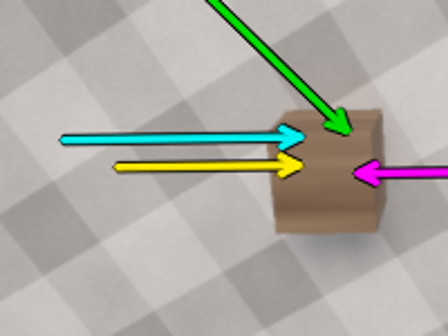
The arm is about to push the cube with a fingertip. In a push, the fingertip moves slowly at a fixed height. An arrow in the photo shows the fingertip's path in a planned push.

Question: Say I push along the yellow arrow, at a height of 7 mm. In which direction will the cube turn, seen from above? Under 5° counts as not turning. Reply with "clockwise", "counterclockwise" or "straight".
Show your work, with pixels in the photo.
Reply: The push goes from (117, 167) to (298, 165).
In the photo, it goes mostly right.
The center of mass is at (330, 169). Projected to the push's height, it's at (333, 164).
The push's line passes through the center of mass.
Pushing right, through the center of mass, slides it with almost no turn.
Answer: straight
